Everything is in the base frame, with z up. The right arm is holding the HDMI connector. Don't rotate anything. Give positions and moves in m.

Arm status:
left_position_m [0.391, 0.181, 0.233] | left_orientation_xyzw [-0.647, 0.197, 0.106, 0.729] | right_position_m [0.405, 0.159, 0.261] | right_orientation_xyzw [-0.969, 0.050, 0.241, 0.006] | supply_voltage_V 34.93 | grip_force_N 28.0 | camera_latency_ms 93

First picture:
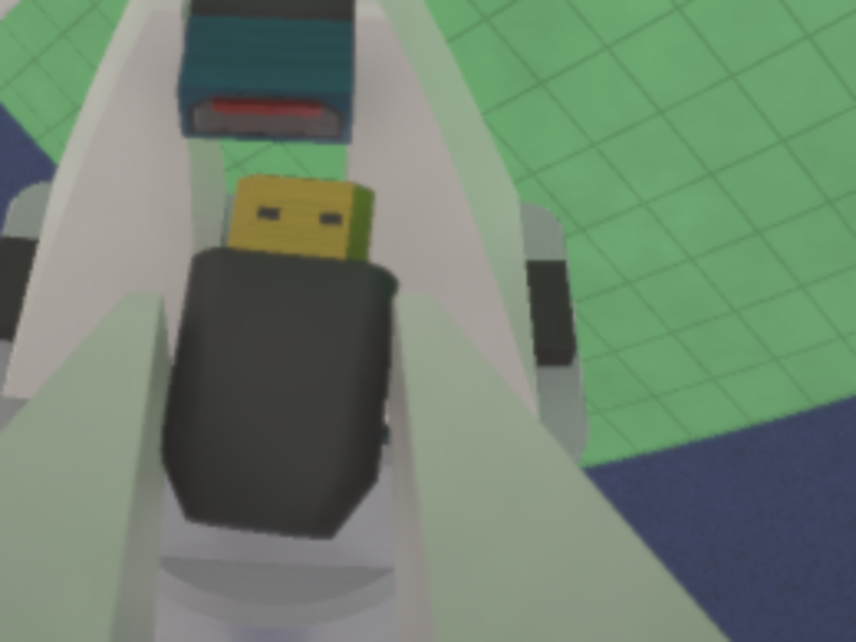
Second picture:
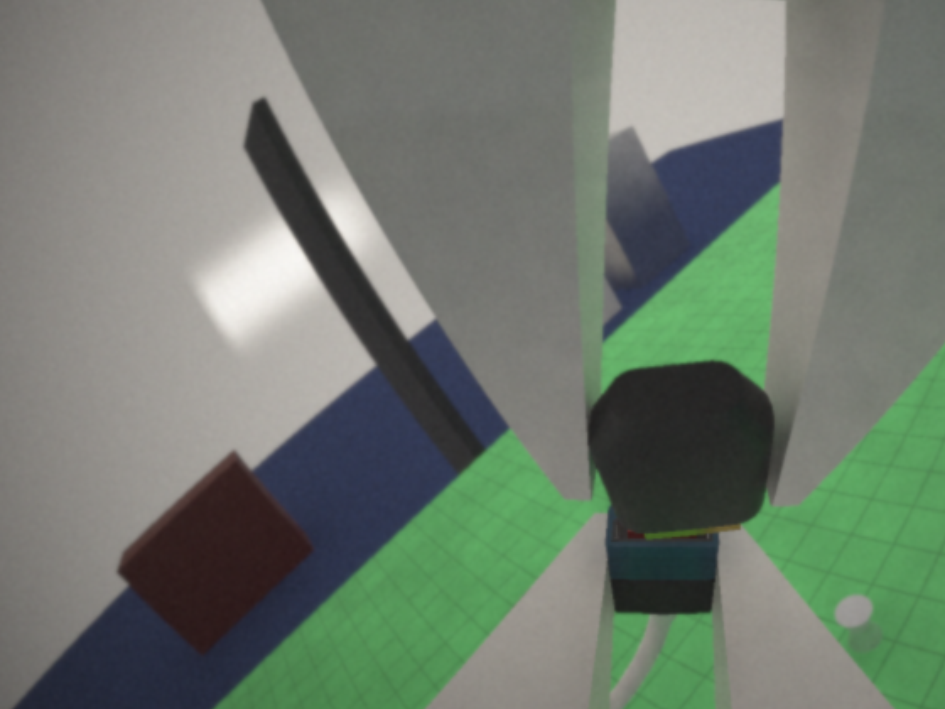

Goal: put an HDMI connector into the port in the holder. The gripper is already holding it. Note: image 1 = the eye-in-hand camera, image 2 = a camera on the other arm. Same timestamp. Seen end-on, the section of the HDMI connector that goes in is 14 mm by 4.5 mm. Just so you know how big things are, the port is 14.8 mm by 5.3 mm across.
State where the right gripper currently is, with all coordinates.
[0.405, 0.159, 0.261]
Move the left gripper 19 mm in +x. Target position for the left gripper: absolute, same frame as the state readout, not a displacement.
[0.410, 0.181, 0.233]
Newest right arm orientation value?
[-0.969, 0.050, 0.241, 0.006]
